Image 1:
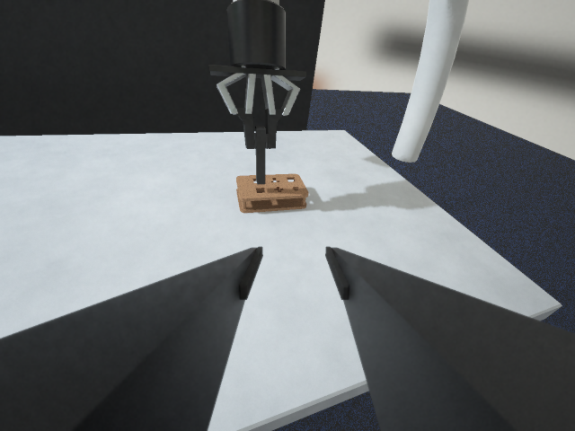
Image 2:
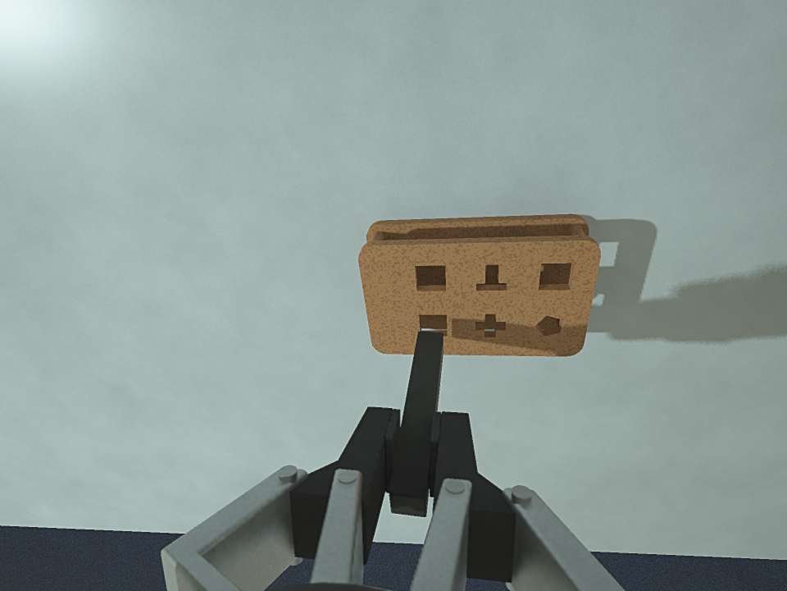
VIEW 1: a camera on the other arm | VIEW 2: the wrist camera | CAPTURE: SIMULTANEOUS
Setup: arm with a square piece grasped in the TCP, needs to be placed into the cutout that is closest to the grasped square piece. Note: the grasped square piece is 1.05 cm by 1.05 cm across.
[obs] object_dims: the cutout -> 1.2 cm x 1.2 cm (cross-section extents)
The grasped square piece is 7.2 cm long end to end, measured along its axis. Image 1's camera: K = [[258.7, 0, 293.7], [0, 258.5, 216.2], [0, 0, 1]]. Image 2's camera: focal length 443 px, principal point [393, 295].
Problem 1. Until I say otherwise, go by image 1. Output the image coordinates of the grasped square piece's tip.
[260, 182]

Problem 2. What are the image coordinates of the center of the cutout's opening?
[260, 190]

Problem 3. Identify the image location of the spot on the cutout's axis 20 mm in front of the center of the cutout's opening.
[261, 177]

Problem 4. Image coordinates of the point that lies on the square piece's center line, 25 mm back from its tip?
[260, 165]

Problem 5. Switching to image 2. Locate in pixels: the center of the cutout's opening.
[433, 325]

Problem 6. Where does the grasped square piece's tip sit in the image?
[431, 340]

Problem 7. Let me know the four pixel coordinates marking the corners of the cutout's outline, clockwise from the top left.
[418, 314], [446, 314], [447, 336], [420, 336]

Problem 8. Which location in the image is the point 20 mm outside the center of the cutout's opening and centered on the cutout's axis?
[430, 356]

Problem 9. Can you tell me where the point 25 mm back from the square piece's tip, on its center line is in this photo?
[424, 384]

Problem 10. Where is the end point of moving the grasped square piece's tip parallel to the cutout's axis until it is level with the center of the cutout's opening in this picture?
[432, 323]

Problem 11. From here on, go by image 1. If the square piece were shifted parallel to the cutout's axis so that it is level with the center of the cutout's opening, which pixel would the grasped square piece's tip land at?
[260, 189]

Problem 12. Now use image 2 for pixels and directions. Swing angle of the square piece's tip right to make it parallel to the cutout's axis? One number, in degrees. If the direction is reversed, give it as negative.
-2.1

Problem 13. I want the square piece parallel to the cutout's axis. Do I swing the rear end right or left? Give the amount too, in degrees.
Right, 2.1°

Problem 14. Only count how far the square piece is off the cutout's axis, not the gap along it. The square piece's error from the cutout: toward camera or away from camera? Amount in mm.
Toward camera, 1 mm.

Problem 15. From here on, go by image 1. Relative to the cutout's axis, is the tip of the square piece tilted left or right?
Right
